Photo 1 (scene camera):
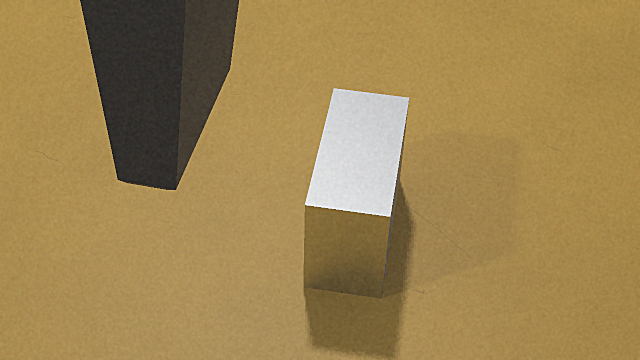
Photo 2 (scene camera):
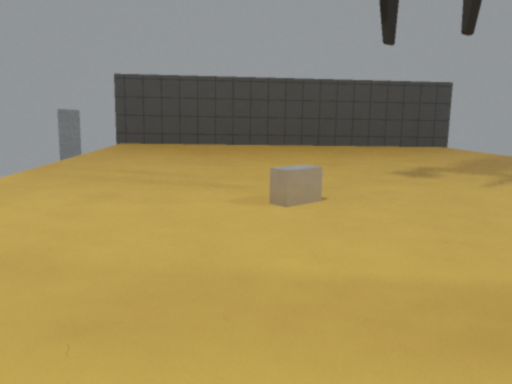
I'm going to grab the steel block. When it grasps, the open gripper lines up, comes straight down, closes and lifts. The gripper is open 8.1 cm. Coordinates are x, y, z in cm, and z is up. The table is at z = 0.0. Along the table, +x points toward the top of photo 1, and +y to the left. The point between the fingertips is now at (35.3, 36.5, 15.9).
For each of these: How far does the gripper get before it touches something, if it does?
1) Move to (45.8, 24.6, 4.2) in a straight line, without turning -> All the way
